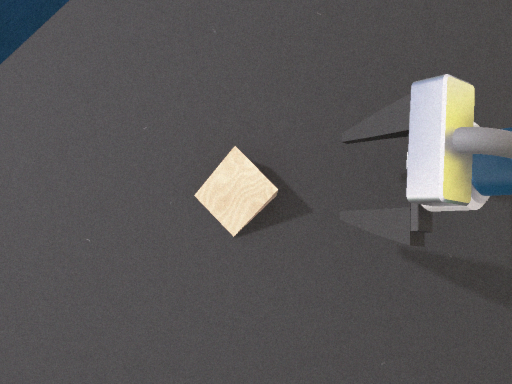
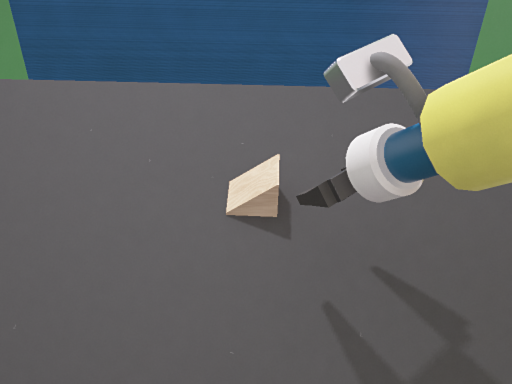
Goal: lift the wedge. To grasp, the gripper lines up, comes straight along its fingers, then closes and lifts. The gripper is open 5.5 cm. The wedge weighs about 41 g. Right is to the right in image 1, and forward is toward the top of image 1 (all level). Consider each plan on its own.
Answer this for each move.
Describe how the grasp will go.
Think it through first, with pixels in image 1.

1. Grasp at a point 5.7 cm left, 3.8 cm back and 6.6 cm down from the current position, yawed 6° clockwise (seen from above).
Open fingertips: (265, 259) and (274, 199)
Their height above the table: 0.5 cm
Way in: a finger hits the wedge at (276, 194).
Answer: A finger hits the wedge on the way in.

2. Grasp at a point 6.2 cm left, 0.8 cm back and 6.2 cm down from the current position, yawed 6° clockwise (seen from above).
Open fingertips: (260, 225) and (269, 165)
Their height above the table: 1.0 cm
Way in: clear.
The fingers overlap it by 1.9 cm from their tips.
They meet a corner or a slope.
That's too steep for friction to hold.
Answer: It slips out as the fingers close.
